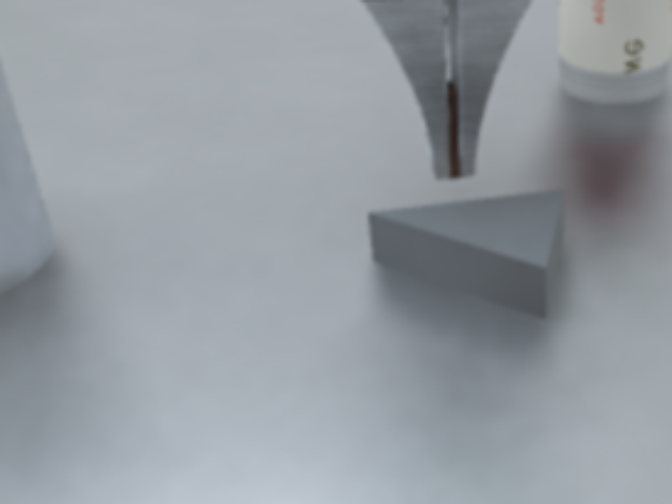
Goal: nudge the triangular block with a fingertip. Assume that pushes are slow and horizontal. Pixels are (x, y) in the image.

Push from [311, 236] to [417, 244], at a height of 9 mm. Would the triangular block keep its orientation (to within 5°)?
Yes.
